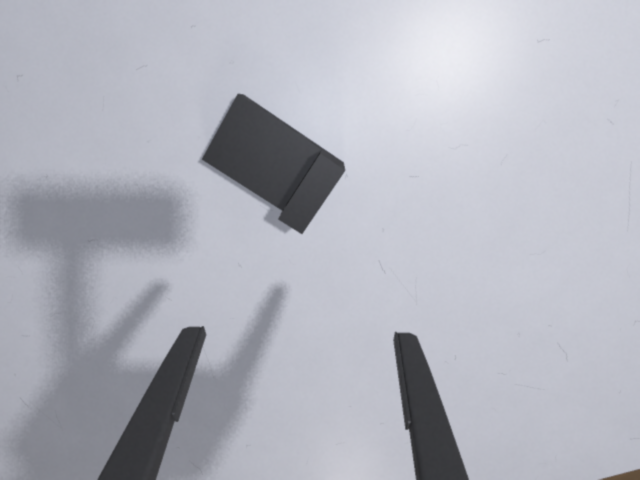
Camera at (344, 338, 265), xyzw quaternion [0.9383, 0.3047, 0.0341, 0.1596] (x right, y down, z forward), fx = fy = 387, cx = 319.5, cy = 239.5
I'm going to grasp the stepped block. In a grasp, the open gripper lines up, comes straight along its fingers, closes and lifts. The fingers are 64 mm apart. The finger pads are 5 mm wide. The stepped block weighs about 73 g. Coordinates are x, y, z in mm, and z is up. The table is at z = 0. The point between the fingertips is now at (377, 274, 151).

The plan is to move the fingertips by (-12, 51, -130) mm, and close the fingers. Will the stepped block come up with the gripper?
No

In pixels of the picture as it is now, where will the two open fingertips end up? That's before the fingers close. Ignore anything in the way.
(296, 149) and (400, 151)
